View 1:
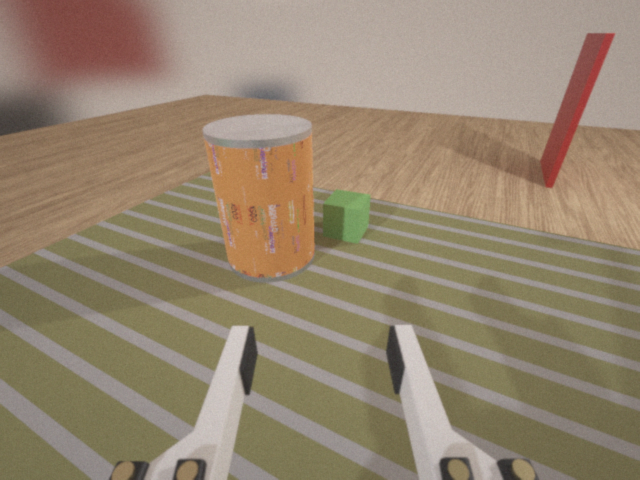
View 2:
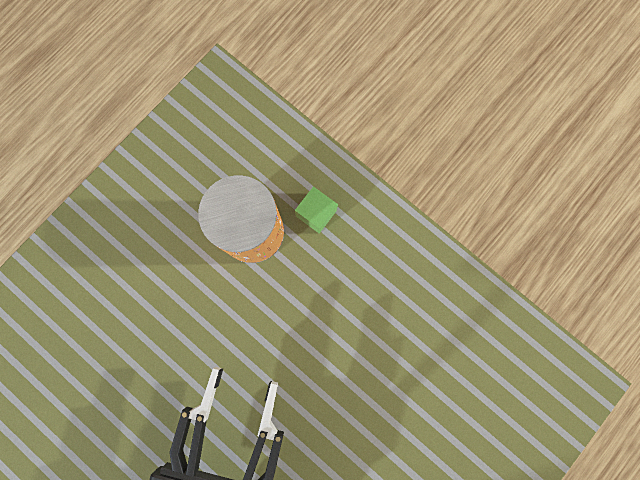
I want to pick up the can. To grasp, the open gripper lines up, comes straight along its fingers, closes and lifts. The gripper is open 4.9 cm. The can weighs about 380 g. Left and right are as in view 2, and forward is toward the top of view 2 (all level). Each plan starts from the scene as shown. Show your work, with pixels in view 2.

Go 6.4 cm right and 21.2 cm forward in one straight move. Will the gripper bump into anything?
Path of the gripper's tip: (245, 375) to (311, 169)
Height above the table: 6.7 cm to 6.7 cm
After 11.8 cm, a finger hits the can at (252, 255).
Answer: Yes

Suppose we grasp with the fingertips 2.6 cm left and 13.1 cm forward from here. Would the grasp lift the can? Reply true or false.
Open fingertips: (200, 239) and (246, 250)
Their height above the table: 6.7 cm
Way in: a finger hits the can at (244, 255).
Answer: false
